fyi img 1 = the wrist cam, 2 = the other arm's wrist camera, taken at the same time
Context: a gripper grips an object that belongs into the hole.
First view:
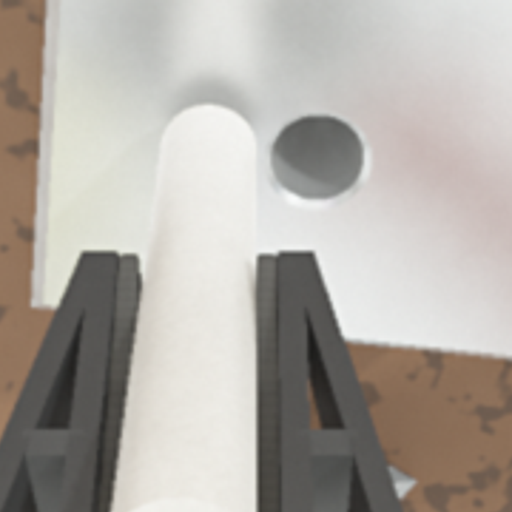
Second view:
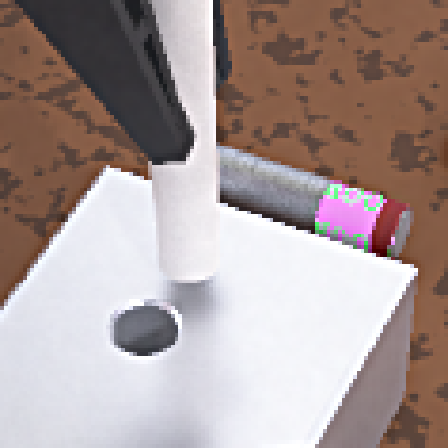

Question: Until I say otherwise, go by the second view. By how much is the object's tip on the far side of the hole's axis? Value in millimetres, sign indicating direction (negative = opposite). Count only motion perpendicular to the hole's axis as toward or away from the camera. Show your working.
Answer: The second view: leading end at [189, 258], hole at [144, 327]
The first view: leading end at [208, 149], hole at [317, 161]
Let g be the gap along the axis, d the offset away from the second view's camera, and s the offset to the right in the second view
s ≈ 7.7 mm
In the second view it looks 9.9 mm out along the axis: 0.67 g + 0.74 d - 0.02 s = 9.9
In the first view it looks -11.3 mm across the axis (right is positive): -0.95 d - 0.3 s = -11.3
Solving: g = 4.6 mm, d = 9.5 mm
=> 9.5

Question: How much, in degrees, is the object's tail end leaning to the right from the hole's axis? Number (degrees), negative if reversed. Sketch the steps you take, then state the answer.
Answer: Leading end at [189, 258]
30 mm back along its center line: [180, 107]
If it were straight, that would be at [180, 107]
The difference has a component of 0.0 px to the right
At about 7.03 px/mm, that's 0.0 / 7.03 = 0.0 mm
Its tail end leans asin(0.0 / 30) = 0° that way
=> 0

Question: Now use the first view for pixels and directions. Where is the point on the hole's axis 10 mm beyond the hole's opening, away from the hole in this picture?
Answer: [321, 202]

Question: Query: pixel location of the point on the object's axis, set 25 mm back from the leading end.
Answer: [200, 266]

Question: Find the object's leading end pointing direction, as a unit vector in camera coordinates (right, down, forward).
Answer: [0.00, -0.54, 0.84]

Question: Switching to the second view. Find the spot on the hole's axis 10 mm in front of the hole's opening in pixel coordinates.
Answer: [140, 281]

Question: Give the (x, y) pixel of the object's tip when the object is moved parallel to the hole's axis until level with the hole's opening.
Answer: [190, 278]

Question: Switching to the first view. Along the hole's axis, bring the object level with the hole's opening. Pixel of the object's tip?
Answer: [209, 132]

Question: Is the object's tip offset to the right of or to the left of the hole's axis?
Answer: Left

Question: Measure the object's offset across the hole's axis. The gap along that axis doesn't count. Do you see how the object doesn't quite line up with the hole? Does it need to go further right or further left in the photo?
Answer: It needs to go further right.
